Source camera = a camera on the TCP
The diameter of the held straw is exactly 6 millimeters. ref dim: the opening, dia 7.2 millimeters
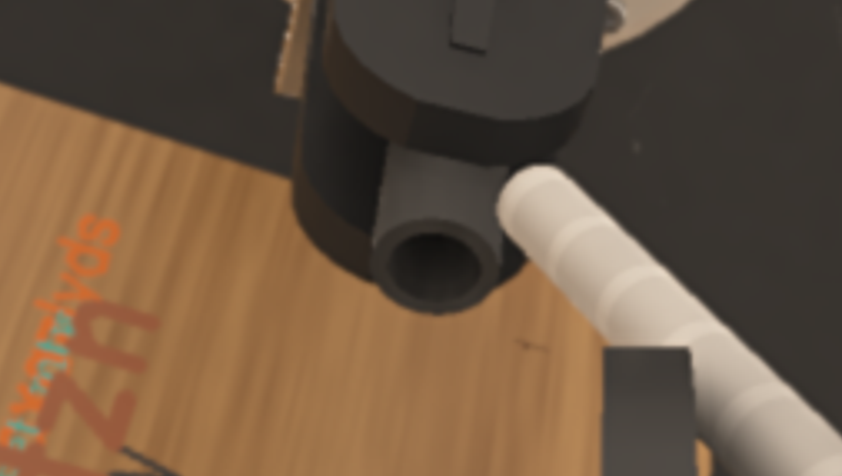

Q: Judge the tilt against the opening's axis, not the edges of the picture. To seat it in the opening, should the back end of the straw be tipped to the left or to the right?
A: left
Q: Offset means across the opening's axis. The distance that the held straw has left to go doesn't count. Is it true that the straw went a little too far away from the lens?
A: No
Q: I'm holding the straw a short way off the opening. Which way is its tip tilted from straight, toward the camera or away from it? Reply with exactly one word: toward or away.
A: away
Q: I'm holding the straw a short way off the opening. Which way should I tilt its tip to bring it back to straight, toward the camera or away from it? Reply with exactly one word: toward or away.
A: toward
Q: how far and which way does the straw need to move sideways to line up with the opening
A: 7.2 mm left
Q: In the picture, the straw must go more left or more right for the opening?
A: More left
